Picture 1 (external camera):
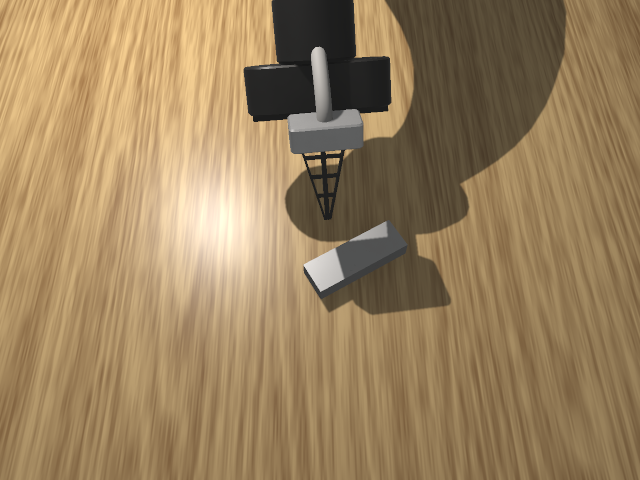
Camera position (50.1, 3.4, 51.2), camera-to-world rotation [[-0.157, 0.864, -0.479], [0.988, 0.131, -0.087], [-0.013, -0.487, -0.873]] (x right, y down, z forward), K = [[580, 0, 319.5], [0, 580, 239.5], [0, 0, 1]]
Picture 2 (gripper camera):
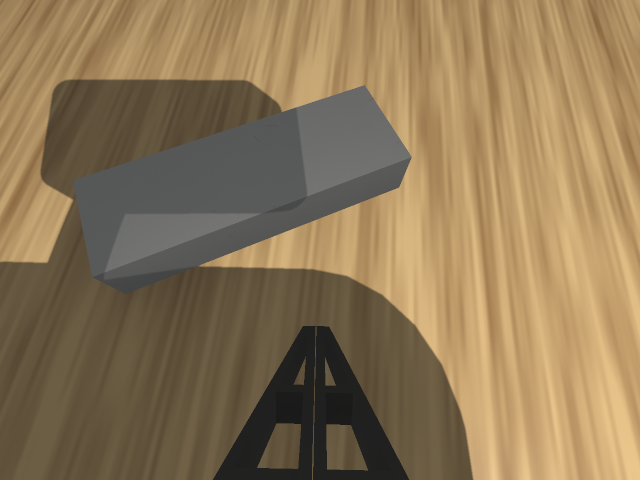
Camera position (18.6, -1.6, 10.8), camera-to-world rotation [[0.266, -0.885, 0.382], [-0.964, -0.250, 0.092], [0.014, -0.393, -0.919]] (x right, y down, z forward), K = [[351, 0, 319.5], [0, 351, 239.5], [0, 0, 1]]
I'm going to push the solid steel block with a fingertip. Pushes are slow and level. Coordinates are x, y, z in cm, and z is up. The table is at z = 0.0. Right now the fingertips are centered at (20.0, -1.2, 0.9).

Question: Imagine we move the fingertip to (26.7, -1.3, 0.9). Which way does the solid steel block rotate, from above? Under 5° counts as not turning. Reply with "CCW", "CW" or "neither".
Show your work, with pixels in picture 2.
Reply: The push goes from (315, 336) to (369, 145).
In picture 2, it goes mostly up.
The center of mass is at (251, 184).
The push's line passes right of the center of mass.
Pushing up, right of the center of mass, turns it counterclockwise.
Answer: CCW

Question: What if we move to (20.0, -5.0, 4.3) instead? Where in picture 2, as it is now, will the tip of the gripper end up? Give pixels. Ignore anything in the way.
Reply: (523, 368)
